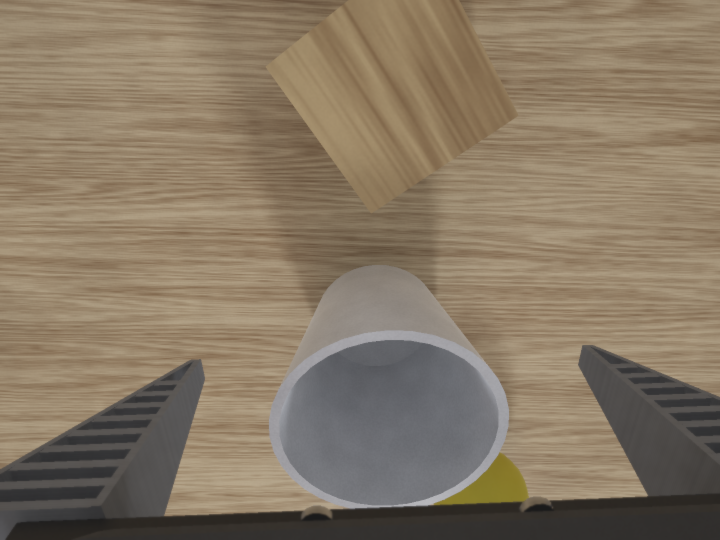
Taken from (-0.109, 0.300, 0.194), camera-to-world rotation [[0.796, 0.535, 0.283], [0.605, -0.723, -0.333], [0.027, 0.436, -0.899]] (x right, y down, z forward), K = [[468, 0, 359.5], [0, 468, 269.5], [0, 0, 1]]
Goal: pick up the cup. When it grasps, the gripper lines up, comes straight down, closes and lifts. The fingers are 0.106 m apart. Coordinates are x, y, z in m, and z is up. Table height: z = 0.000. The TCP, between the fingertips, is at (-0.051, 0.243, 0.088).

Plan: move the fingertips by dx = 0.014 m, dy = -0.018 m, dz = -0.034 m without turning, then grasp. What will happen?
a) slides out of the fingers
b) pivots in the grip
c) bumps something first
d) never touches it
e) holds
e
